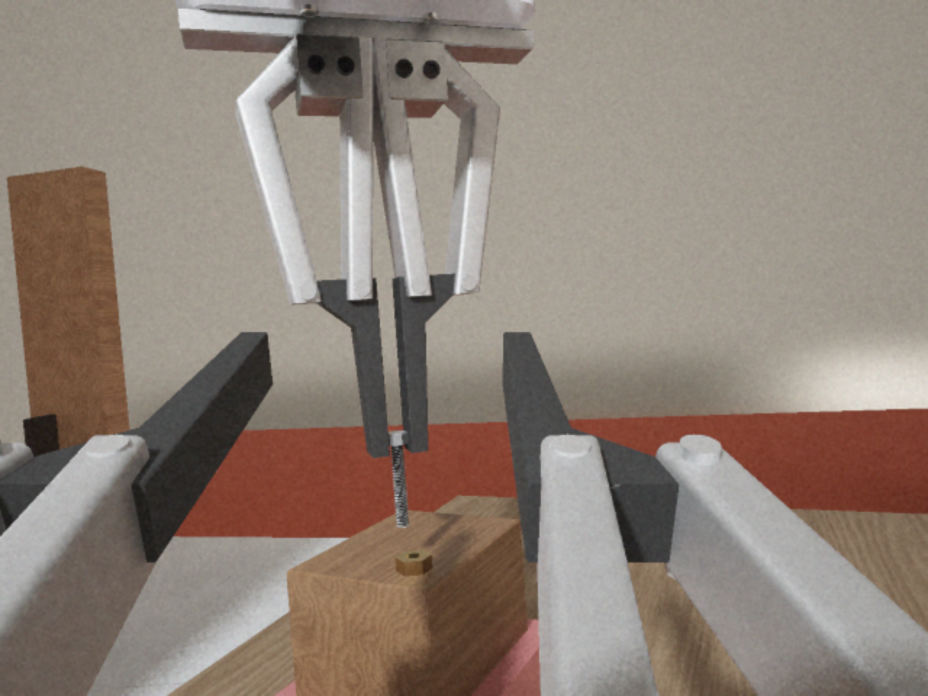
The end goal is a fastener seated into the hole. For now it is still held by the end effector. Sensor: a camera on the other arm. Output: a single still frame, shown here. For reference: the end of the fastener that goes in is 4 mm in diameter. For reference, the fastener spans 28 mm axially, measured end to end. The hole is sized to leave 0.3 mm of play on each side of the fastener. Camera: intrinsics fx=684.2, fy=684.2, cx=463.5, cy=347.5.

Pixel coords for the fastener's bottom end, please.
(403, 525)

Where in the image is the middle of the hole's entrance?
(413, 555)

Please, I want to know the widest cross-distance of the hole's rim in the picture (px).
15

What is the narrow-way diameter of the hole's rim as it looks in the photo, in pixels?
5

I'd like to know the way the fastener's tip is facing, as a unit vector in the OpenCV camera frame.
[0.07, 1.00, 0.05]

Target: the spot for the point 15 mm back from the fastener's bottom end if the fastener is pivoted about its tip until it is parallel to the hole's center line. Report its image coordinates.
(399, 476)

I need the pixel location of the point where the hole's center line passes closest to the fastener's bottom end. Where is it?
(411, 528)

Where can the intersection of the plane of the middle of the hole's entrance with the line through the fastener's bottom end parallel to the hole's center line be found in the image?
(405, 552)

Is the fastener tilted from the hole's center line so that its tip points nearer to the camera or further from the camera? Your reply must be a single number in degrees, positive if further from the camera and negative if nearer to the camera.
0

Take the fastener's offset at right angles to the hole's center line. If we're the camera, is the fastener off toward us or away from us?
away from us
